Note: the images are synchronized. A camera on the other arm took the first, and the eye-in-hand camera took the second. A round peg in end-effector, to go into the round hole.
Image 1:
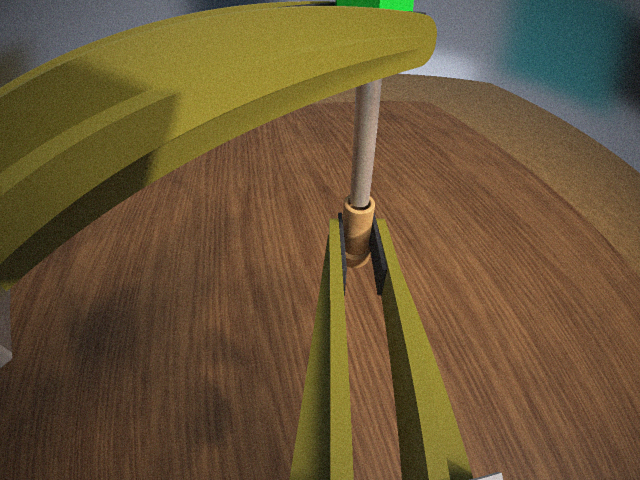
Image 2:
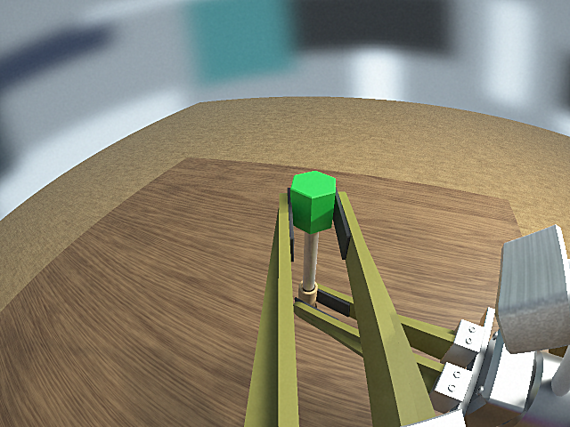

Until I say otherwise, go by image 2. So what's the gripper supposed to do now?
It's lined up and straight, so push it straight in.
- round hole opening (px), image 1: [359, 202]
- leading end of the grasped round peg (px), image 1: [359, 202]
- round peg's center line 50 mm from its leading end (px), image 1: [369, 69]
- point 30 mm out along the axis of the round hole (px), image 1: [366, 131]
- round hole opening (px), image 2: [308, 286]
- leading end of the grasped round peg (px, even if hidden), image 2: [308, 286]
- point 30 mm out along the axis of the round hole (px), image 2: [310, 254]
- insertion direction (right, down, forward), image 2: [0.02, 0.77, 0.64]
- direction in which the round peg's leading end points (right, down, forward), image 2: [0.03, 0.77, 0.64]
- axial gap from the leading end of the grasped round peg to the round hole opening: 0.2 mm
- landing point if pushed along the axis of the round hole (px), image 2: [308, 286]
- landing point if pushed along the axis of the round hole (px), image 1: [359, 202]
